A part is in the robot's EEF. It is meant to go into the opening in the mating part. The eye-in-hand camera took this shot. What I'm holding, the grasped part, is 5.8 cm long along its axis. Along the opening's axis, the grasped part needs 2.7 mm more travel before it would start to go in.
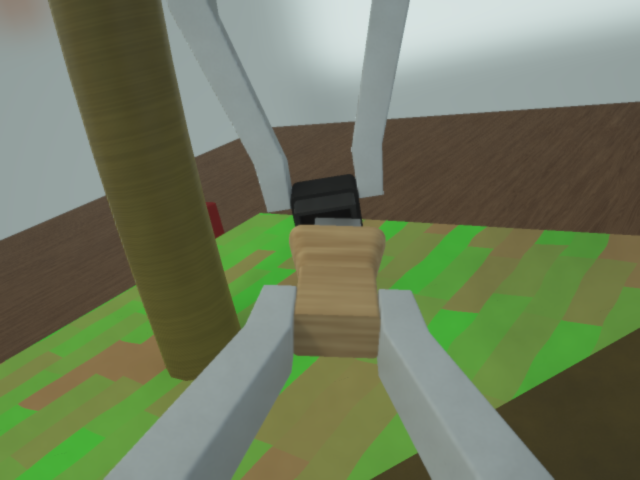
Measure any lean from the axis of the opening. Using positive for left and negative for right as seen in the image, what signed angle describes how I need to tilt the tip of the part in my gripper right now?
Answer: 2°

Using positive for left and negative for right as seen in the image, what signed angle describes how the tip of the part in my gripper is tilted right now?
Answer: -2°

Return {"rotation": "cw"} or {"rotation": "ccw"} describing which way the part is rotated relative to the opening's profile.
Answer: {"rotation": "cw"}

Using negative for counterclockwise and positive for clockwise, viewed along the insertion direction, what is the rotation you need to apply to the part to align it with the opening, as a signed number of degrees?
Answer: -10°
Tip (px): (337, 229)
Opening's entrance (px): (327, 227)
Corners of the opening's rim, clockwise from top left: (300, 217), (350, 209), (354, 238), (305, 245)
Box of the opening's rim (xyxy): [300, 209, 354, 245]
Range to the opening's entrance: 18.6 cm
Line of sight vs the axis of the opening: 25 degrees
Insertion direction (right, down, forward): [0.00, -0.44, 0.90]
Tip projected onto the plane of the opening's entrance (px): (337, 226)
